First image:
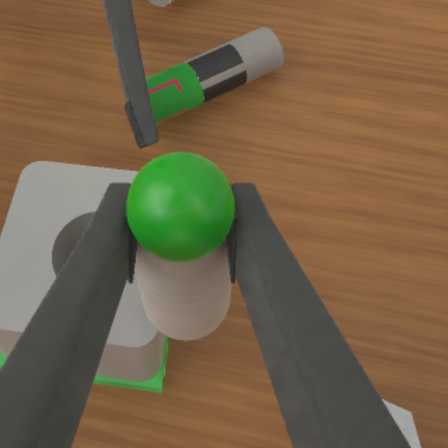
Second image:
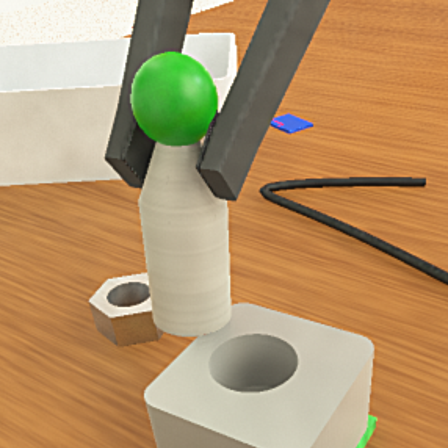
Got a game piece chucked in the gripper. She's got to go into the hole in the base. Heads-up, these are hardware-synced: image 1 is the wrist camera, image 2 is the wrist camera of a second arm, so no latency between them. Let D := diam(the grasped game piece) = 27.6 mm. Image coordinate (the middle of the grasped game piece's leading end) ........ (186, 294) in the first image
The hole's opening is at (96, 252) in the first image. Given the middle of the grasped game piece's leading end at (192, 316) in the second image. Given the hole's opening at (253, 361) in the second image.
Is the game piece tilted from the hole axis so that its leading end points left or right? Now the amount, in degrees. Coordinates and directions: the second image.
4° left
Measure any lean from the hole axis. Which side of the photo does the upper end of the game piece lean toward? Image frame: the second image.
The right.
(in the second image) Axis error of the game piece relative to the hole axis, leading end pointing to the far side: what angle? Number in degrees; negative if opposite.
-4
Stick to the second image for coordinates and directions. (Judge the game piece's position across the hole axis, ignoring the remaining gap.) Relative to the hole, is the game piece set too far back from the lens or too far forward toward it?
Too far back from the lens, 27 mm.
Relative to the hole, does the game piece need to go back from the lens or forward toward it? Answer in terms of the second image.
Forward toward the lens, 27 mm.
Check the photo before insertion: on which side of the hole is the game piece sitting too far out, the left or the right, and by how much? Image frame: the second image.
The left, 19 mm
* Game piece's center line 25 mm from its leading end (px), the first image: (184, 269)
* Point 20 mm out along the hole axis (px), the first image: (90, 224)
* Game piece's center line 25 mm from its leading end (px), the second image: (187, 251)
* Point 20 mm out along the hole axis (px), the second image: (248, 311)
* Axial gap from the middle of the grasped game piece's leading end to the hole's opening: 1 mm
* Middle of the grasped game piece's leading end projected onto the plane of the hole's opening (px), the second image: (192, 319)
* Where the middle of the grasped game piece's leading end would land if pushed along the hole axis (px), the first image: (186, 295)
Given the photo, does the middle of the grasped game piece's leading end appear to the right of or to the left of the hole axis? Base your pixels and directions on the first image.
Right
